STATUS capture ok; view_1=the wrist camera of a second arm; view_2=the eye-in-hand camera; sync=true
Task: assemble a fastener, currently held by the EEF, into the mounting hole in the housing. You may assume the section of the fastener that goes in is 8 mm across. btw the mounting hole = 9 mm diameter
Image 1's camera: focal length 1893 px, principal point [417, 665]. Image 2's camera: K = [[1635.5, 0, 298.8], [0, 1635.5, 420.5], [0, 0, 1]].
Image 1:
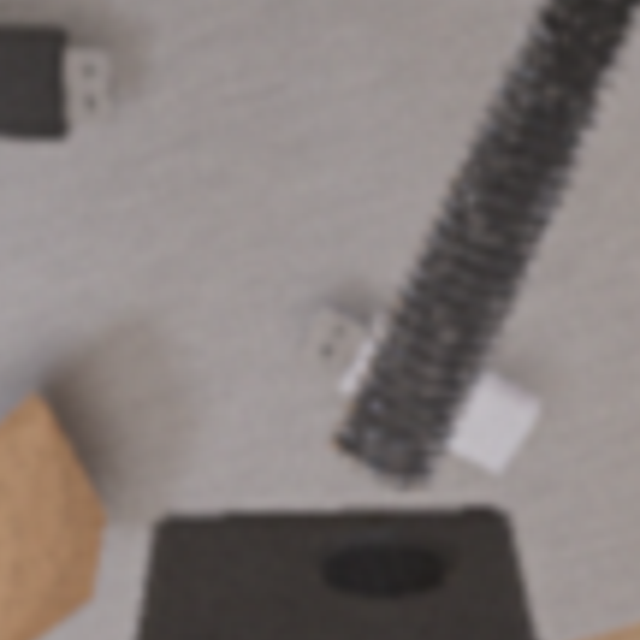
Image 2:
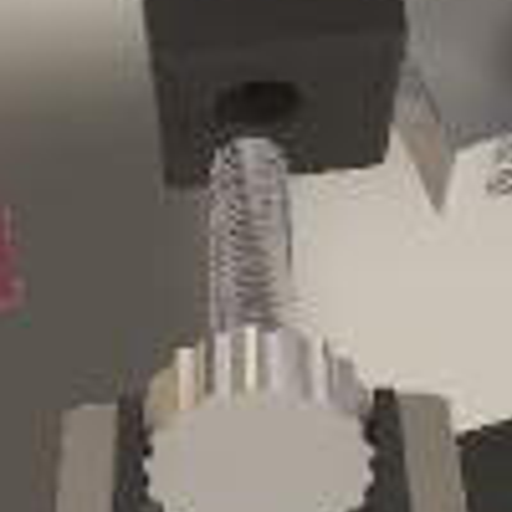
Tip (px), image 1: [377, 466]
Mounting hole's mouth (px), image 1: [384, 561]
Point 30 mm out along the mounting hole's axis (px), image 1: [379, 119]
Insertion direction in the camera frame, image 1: [0.00, 0.86, 0.51]
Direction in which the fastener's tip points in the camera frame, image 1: [-0.42, 0.84, 0.35]
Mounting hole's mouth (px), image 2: [258, 108]
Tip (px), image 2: [248, 167]
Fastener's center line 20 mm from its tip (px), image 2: [253, 296]
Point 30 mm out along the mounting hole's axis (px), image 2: [301, 381]
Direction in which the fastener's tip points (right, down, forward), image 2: [-0.05, -0.70, 0.71]
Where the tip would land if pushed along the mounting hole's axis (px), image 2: [240, 112]
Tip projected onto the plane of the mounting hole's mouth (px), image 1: [379, 549]
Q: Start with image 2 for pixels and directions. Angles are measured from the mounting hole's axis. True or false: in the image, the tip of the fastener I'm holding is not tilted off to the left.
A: True
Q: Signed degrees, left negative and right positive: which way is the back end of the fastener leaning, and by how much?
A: -4°
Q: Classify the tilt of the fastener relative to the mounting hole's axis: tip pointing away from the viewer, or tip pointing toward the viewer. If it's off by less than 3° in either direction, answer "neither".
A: Away
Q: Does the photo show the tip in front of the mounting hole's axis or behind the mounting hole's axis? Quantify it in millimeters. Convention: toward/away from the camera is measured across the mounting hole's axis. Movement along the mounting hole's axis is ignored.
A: 0.2 mm behind
